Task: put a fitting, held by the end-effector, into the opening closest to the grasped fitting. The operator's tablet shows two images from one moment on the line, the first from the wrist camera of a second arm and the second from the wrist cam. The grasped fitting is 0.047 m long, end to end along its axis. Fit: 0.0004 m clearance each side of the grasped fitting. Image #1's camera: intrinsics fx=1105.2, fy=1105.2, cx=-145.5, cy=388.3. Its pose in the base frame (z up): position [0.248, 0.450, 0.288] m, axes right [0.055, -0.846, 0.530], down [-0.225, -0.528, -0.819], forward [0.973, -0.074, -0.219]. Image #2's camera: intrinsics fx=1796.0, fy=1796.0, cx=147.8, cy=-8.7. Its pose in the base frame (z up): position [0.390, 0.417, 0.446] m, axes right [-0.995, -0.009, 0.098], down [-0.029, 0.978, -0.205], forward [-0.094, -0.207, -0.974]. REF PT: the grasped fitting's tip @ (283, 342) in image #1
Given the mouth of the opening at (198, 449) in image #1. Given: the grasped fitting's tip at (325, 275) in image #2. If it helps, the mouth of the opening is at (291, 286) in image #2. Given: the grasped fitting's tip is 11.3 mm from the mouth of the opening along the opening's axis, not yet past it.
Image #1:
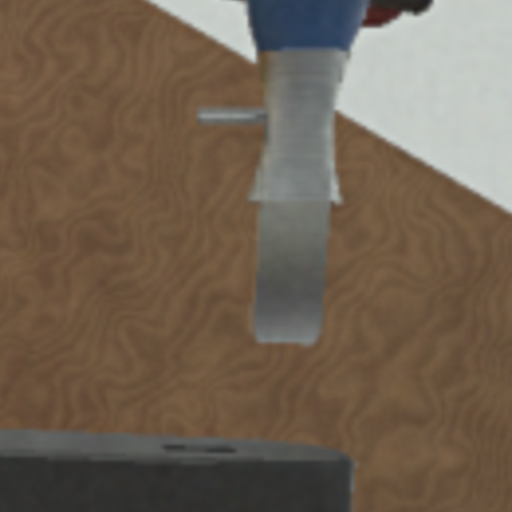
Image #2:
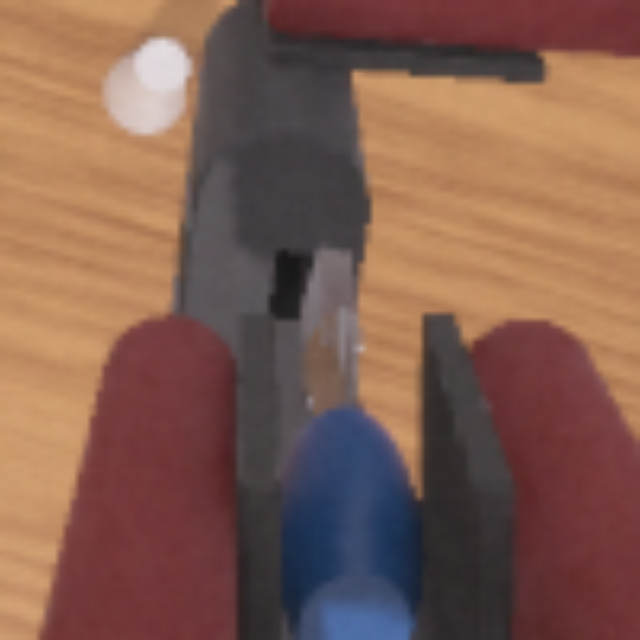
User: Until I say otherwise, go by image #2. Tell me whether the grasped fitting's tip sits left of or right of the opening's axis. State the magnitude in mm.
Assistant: Right, 3 mm
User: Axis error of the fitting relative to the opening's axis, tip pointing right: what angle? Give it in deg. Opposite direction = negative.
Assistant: 0
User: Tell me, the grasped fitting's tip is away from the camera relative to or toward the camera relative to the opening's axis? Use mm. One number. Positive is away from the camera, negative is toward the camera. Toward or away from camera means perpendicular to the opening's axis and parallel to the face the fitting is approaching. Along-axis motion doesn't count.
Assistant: -7
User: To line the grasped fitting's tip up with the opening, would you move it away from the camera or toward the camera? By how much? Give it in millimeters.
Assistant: Away, 7 mm
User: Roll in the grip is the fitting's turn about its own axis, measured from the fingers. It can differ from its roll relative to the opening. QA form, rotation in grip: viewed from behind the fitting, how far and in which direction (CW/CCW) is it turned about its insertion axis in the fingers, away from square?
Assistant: 14° CW
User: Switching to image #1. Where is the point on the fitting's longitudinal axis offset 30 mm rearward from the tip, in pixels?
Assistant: (304, 33)
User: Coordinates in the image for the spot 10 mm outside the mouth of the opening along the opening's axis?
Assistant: (204, 351)
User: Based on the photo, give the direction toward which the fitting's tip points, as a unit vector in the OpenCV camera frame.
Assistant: [-0.03, 1.00, 0.09]
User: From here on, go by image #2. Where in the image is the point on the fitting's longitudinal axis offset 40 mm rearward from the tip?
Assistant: (348, 558)
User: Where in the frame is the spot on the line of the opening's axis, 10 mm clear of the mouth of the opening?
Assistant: (294, 339)
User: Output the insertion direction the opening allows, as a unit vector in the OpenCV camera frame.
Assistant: [0.05, -0.32, 0.95]
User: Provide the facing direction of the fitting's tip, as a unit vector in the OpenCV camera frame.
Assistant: [0.05, -0.32, 0.95]
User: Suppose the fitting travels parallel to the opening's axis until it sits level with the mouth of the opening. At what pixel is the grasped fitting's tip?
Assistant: (320, 219)
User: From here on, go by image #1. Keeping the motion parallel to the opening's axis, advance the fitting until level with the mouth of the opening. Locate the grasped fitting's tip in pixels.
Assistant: (276, 454)
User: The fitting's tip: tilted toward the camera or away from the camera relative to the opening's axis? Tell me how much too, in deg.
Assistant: 0°
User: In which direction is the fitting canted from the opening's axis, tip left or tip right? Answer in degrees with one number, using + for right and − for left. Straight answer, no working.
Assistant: 0
